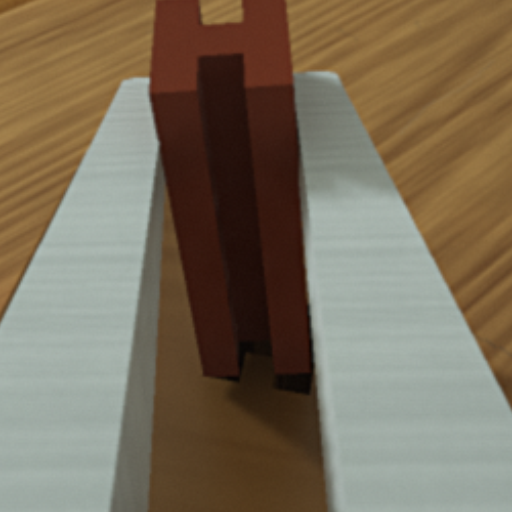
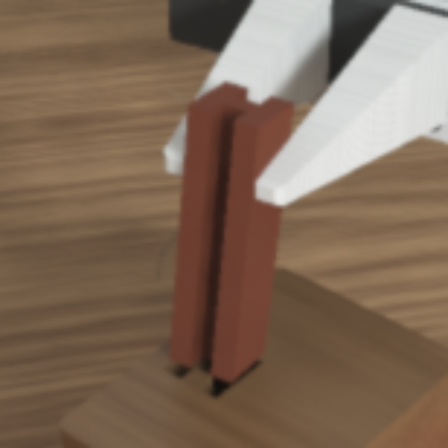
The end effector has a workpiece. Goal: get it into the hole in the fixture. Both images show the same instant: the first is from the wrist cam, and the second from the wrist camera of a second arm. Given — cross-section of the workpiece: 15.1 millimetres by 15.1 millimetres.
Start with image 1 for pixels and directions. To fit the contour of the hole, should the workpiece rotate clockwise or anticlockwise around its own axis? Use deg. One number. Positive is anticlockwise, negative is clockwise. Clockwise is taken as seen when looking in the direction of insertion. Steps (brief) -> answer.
Across its tip, its midline runs from (204,326) to (306,322)
Matched to the hole, that would run from (205,316) to (306,332)
So it's rolled about 12° anticlockwise
=> -12
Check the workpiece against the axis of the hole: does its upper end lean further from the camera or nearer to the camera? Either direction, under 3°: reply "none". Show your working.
If it were straight, the workpiece would be seen about 40° from end-on
It's seen about 30° from end-on
Its upper end leans 40 - 30 = 10° nearer to the camera, so its tip points further from the camera
=> Nearer
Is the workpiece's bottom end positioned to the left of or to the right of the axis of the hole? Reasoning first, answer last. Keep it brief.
Tip at (255,324), hole at (264,339)
Gap along the axis ≈ 3.3 mm
Pushed straight in, it lands at (255,339)
Its miss has a component of 9.2 px to the left
Scale that way ≈ 6.71 px/mm
Offset = 9.2 / 6.71 = 1.4 mm
=> Left
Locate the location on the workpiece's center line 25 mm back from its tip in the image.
(242,220)
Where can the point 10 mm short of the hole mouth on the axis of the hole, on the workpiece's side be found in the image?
(263,291)
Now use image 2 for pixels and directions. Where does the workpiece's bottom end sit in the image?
(217,355)
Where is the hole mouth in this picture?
(212,365)
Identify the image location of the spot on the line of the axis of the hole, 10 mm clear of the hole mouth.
(210,329)
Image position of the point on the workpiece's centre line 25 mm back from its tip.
(227,253)
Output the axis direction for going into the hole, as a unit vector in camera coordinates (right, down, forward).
[-0.04, 0.69, 0.72]
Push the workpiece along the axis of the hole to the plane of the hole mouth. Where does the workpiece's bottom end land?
(218,367)
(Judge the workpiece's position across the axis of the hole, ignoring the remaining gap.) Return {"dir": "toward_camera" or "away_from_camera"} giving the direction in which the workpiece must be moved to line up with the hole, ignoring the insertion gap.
{"dir": "away_from_camera"}
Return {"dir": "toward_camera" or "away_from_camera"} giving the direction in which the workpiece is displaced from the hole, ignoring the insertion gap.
{"dir": "toward_camera"}
